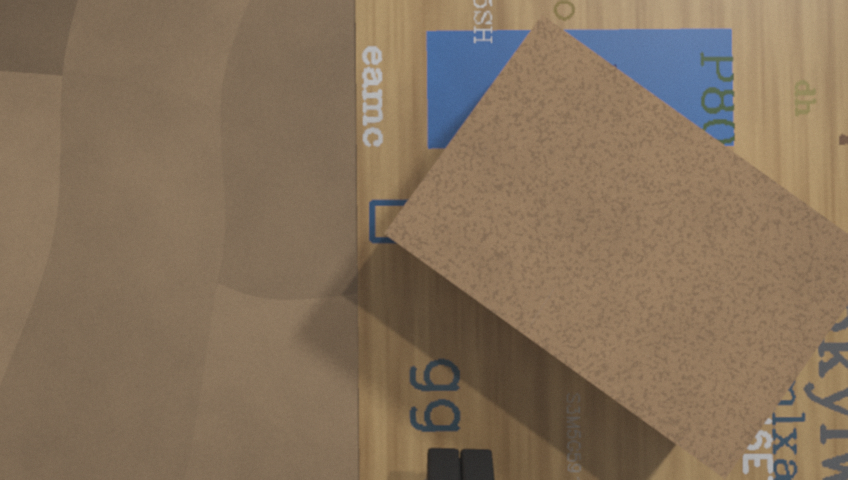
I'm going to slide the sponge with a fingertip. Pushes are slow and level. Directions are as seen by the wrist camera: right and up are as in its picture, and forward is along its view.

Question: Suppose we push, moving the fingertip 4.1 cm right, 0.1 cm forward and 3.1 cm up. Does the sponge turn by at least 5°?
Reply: Yes

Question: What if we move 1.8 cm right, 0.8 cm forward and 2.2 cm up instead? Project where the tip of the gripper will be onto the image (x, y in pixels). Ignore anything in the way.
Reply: (529, 370)

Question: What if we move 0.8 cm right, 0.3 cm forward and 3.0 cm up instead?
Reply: (491, 342)
